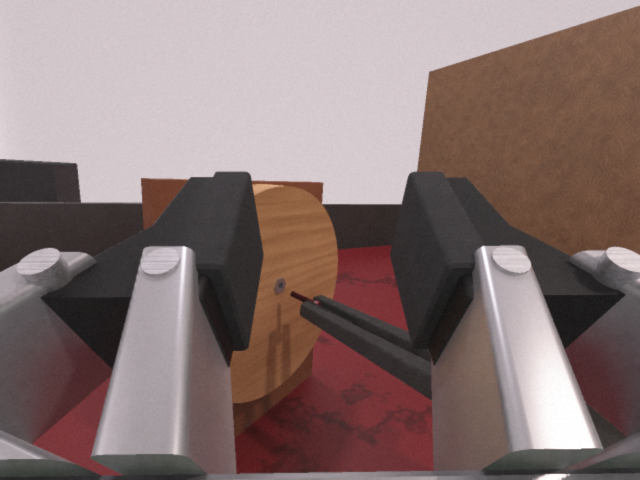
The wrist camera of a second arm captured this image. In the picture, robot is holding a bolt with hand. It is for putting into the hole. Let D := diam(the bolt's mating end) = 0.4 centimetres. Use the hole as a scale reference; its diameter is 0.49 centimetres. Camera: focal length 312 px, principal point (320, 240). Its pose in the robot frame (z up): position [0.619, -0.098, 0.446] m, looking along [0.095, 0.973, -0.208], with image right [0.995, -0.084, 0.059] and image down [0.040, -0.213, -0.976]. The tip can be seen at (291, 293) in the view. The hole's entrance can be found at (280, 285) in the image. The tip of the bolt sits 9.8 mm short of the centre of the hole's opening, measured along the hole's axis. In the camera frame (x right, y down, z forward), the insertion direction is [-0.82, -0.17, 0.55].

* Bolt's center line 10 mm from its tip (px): (304, 299)
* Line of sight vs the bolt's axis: 60 degrees
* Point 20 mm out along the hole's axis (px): (304, 293)
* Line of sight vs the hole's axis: 52 degrees
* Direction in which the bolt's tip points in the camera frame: [-0.82, -0.31, 0.48]
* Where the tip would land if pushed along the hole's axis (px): (280, 289)
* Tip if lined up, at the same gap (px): (292, 289)
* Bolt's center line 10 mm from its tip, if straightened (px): (304, 297)
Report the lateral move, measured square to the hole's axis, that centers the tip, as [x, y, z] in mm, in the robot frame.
[-0.1, -0.1, 2.6]
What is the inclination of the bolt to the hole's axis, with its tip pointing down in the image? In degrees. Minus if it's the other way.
-7
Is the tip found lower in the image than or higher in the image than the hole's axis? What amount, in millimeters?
Lower, 2 mm
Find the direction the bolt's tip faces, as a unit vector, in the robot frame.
[-0.78, 0.61, 0.15]
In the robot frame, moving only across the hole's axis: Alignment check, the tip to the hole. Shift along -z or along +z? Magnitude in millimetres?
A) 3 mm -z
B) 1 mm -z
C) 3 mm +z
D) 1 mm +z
C
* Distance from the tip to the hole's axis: 3 mm
